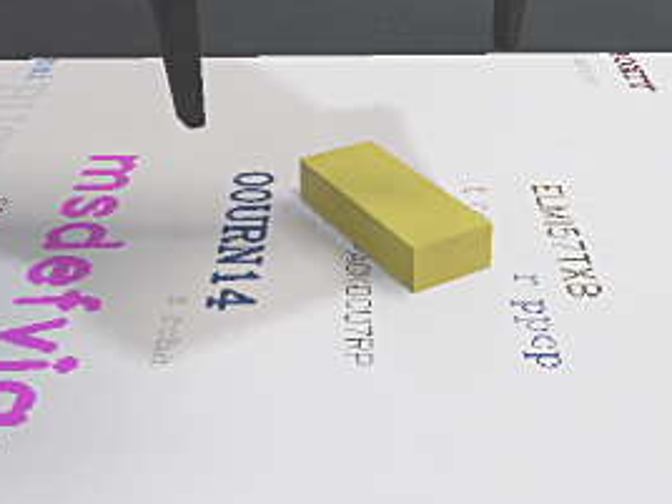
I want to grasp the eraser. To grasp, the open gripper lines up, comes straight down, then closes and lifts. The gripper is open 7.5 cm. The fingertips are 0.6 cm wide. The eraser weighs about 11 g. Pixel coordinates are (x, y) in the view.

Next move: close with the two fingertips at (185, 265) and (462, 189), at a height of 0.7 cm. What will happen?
It's held firmly, and lifts cleanly.
